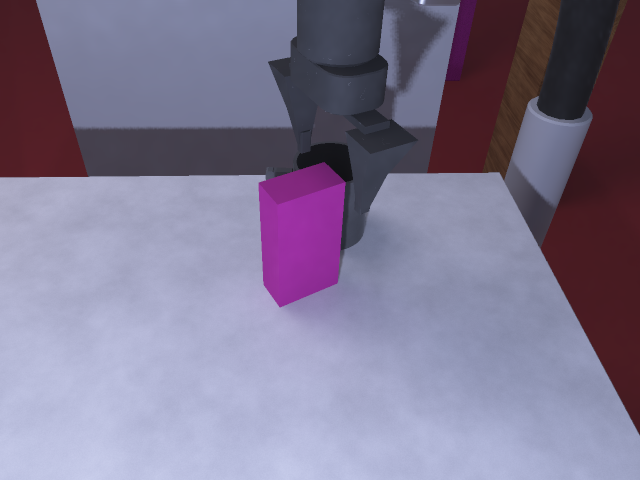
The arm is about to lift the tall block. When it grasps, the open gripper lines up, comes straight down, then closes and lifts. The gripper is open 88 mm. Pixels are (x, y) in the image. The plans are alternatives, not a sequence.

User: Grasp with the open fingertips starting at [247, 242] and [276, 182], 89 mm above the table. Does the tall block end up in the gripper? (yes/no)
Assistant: no

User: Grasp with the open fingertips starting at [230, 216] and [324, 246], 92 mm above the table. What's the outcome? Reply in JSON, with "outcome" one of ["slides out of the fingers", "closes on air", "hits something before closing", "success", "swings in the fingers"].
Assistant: {"outcome": "slides out of the fingers"}

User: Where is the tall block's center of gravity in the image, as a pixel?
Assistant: [301, 237]

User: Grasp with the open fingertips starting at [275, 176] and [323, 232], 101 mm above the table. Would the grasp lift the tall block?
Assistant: Yes.

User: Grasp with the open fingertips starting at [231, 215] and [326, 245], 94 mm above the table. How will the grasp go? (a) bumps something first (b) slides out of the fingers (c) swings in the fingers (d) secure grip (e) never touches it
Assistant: b

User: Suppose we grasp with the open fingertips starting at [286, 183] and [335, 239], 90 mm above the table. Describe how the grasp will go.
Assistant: It's held firmly, and lifts cleanly.

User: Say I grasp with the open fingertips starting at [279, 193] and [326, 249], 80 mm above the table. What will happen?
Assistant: It's held firmly, and lifts cleanly.

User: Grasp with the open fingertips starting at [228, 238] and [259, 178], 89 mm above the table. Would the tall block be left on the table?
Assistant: Yes

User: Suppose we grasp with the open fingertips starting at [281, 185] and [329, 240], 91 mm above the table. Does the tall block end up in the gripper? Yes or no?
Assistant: Yes

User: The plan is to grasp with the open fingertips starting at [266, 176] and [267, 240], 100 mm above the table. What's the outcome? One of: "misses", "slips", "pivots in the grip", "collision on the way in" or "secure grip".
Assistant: slips

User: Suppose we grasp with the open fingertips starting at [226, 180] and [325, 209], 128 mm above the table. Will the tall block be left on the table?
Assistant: Yes
